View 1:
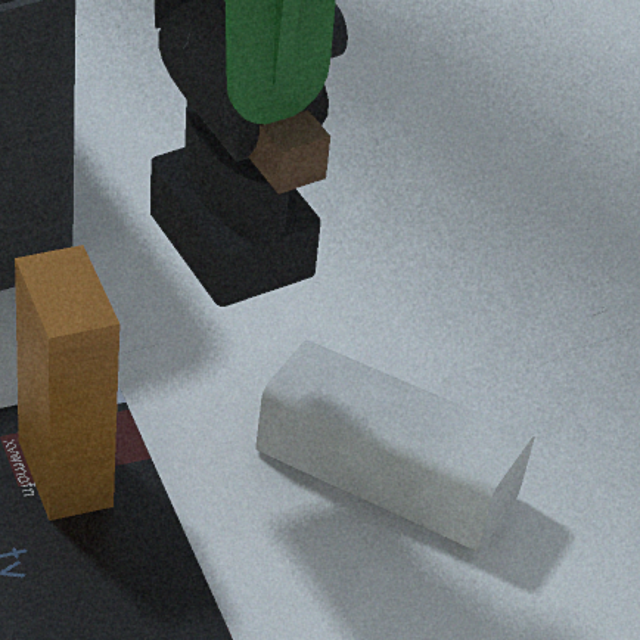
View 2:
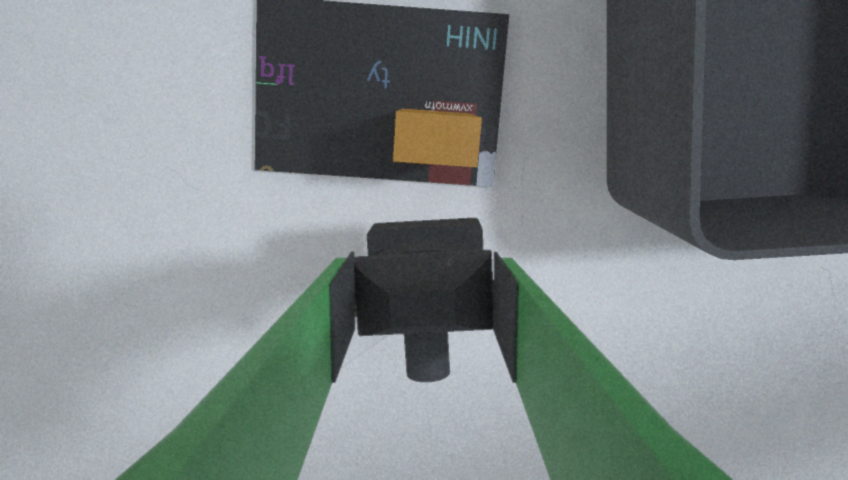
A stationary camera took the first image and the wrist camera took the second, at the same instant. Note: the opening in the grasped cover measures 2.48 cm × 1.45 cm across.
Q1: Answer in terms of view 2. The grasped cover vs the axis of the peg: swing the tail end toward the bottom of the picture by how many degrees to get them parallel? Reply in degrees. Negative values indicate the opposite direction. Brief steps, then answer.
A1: Leading end at [427, 255]
50 mm back along its center line: [422, 303]
If it were straight, that would be at [427, 312]
The difference has a component of 8.3 px toward the top of the picture
At about 4.41 px/mm, that's 8.3 / 4.41 = 1.9 mm
Its tail end leans asin(1.9 / 50) = 2° that way, so its leading end points toward the bottom of the picture
Answer: 2
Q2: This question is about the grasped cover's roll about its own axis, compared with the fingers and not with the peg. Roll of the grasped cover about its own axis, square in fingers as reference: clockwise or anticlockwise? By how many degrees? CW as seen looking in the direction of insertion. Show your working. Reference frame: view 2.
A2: Across its leading end, its midline runs from [373, 258] to [481, 252]
Square in the fingers, that would run from [373, 255] to [481, 255]
So it's rolled about 3° anticlockwise
Answer: anticlockwise, 3°
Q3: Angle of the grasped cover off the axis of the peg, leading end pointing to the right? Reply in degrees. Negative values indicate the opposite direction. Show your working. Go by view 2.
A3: Leading end at [427, 255]
50 mm back along its center line: [422, 303]
If it were straight, that would be at [427, 312]
The difference has a component of 5.1 px to the left
At about 4.63 px/mm, that's 5.1 / 4.63 = 1.1 mm
Its tail end leans asin(1.1 / 50) = 1° that way, so its leading end points to the right
Answer: 1
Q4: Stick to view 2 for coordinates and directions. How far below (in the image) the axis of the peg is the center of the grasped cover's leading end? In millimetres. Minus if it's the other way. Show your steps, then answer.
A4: Leading end at [427, 255], peg at [437, 139]
Gap along the axis ≈ 4.2 mm
Pushed straight on, it lands at [427, 252]
Its miss has a component of 112.5 px toward the bottom of the picture
Scale that way ≈ 3.36 px/mm
Offset = 112.5 / 3.36 = 33.5 mm
Answer: 33.5
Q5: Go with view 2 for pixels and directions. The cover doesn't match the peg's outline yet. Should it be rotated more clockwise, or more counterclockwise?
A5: It should be rotated more clockwise.
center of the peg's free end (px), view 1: [66, 290]
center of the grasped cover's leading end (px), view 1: [231, 243]
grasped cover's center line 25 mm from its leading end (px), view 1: [237, 142]
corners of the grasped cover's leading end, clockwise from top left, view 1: [147, 211], [242, 180], [318, 276], [219, 309]
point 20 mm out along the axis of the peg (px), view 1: [67, 210]
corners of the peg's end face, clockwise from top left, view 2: [396, 111], [481, 117], [477, 167], [393, 161]
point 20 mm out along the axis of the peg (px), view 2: [438, 144]
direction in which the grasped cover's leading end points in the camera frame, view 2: [0.02, -0.18, 0.98]
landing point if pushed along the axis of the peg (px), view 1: [229, 259]
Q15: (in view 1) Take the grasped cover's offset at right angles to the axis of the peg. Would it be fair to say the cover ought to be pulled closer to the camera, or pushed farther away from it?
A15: pulled
